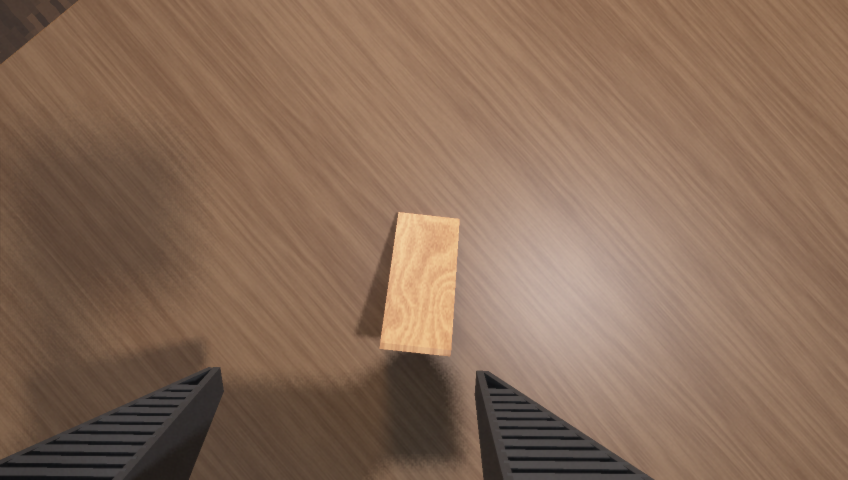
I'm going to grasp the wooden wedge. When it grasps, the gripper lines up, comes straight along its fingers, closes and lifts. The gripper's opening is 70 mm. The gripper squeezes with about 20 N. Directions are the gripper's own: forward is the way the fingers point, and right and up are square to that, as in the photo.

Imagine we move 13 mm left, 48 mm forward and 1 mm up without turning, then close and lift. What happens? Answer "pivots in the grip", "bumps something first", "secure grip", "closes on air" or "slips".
bumps something first

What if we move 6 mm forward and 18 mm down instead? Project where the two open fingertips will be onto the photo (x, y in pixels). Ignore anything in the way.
(236, 416) and (470, 418)

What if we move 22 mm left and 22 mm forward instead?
(174, 335) and (398, 339)

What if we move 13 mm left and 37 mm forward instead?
(219, 311) and (426, 314)

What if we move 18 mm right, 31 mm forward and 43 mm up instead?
(299, 197) and (532, 201)

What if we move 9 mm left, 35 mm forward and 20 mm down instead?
(237, 366) and (437, 369)
